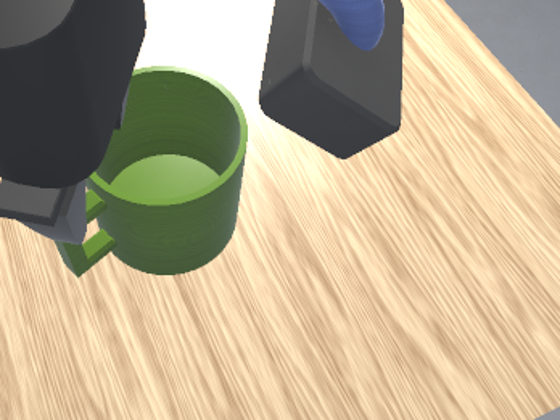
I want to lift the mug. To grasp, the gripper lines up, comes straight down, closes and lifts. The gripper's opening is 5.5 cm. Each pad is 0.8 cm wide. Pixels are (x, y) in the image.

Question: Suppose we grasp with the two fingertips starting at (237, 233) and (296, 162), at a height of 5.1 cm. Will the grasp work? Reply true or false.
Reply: false
